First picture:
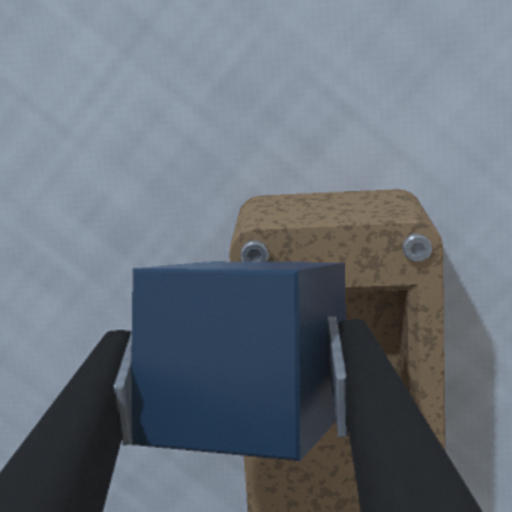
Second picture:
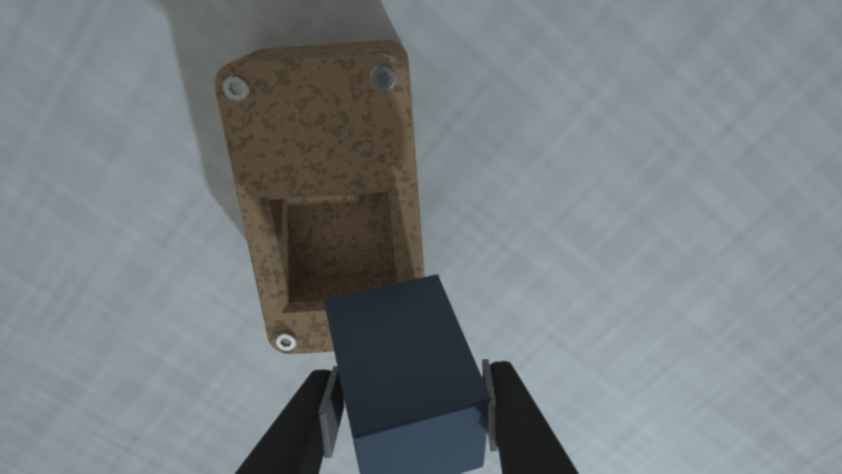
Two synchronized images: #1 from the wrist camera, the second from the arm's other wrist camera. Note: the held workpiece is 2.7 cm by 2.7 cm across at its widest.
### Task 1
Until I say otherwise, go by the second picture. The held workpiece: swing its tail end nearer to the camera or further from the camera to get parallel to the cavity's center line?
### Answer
nearer
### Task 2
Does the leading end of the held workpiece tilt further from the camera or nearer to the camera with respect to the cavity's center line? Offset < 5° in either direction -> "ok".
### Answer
nearer
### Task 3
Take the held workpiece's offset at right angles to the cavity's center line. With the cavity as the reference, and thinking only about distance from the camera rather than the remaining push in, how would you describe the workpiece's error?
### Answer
Further from the camera than the target
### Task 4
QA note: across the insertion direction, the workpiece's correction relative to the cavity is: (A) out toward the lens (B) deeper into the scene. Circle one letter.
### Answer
A
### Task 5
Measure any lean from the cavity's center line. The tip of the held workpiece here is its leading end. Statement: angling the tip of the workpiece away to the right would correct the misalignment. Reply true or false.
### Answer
true
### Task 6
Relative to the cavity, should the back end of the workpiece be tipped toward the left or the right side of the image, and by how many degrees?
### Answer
Toward the left side, 18 degrees
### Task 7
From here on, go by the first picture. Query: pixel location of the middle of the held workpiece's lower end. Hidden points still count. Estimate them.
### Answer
[277, 331]
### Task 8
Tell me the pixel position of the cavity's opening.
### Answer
[339, 362]
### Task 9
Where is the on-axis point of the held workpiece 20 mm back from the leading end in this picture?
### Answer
[244, 345]
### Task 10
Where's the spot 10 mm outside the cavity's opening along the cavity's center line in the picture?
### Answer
[342, 385]
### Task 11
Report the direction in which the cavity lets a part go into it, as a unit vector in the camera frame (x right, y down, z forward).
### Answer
[0.06, -0.21, 0.98]
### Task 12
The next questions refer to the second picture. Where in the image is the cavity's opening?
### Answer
[335, 252]
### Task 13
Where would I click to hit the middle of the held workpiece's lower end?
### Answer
[384, 322]
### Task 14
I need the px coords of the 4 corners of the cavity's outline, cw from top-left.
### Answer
[267, 202], [387, 194], [398, 299], [287, 306]
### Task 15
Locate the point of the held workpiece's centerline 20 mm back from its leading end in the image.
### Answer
[405, 389]
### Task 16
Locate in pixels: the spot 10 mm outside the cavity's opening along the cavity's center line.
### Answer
[330, 270]
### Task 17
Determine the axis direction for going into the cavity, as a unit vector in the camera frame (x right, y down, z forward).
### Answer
[-0.01, -0.41, 0.91]
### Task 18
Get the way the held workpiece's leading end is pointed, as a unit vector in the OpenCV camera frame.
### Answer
[-0.27, -0.64, 0.72]
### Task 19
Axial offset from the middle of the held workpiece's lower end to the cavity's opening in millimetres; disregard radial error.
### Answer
13.2 mm
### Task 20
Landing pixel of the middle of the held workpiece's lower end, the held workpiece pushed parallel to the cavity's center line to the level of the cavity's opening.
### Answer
[387, 295]
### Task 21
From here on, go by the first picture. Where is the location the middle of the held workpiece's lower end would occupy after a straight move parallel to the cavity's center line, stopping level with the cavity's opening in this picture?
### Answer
[279, 304]
